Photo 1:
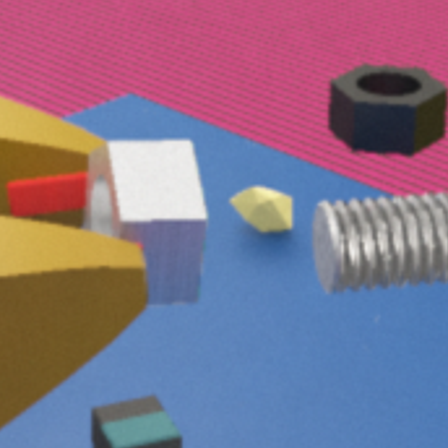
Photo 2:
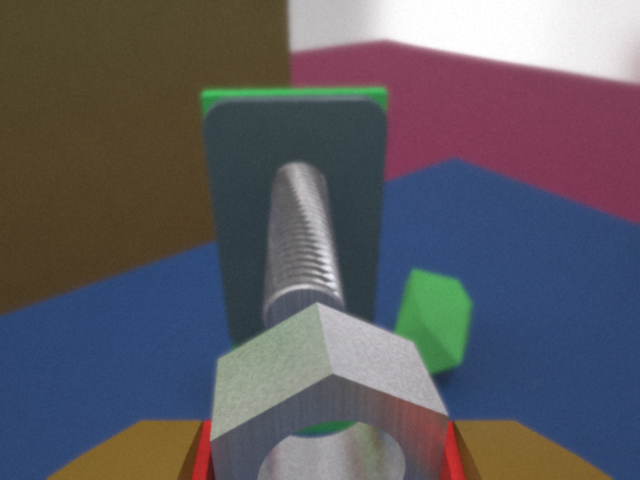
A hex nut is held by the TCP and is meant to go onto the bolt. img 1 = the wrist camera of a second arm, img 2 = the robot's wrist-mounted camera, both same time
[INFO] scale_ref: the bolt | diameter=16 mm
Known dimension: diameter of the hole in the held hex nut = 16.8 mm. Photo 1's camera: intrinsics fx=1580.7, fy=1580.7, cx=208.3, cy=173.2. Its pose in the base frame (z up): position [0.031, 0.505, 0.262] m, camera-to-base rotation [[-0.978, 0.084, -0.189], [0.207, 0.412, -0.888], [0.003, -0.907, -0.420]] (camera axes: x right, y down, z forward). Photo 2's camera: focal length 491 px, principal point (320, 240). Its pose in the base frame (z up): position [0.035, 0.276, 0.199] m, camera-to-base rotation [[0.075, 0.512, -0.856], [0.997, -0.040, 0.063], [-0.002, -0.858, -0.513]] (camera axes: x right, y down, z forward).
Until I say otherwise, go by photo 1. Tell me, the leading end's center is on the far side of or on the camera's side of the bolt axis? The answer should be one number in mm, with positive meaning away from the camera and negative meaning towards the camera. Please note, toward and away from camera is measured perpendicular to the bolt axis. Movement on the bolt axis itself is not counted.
-4.5
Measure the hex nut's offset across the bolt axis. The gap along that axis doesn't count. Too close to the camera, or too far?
Too close.
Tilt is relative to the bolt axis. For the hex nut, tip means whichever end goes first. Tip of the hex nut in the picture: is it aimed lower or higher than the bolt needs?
lower
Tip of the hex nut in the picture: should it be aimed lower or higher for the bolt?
higher
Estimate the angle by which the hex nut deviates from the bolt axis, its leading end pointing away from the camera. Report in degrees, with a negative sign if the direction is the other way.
6.2
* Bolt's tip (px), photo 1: (323, 248)
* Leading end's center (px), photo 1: (183, 224)
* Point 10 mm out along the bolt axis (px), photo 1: (264, 253)
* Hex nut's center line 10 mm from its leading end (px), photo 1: (123, 226)
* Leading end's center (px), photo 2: (318, 392)
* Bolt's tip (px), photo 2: (304, 319)
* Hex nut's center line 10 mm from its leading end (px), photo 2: (328, 451)
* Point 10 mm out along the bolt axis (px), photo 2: (306, 358)
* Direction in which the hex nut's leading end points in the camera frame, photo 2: [-0.12, -0.42, 0.90]
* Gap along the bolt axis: 24.0 mm
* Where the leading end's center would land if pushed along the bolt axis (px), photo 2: (311, 288)
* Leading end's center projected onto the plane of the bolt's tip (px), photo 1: (326, 213)
